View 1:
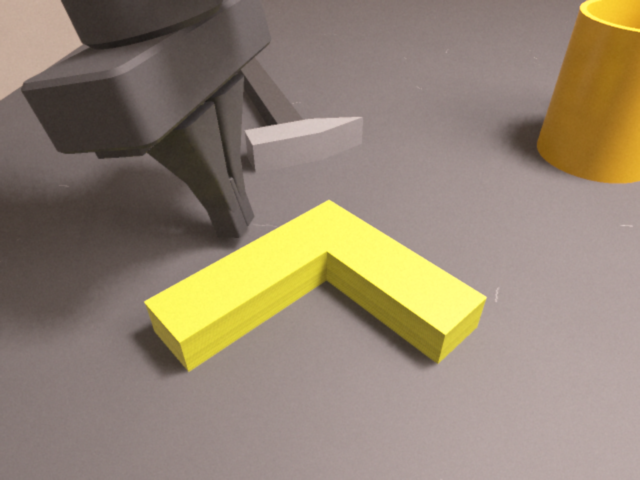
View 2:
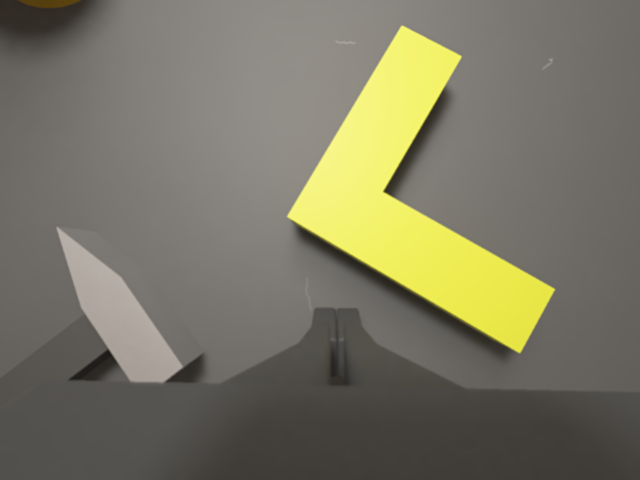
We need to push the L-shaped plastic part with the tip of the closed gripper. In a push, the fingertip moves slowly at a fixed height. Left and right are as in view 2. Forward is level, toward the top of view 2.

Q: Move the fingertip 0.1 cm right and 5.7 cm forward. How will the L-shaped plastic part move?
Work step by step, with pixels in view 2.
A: The push goes from (336, 323) to (337, 201).
In view 2, it goes mostly up.
The center of mass is at (402, 199).
The push's line passes left of the center of mass.
Pushing up, left of the center of mass, turns it clockwise.
Answer: It slides, and turns clockwise by about 20° (seen from above).

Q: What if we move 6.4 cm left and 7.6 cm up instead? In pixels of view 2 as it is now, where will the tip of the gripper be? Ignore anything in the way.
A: (46, 390)

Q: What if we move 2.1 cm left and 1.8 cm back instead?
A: (289, 363)
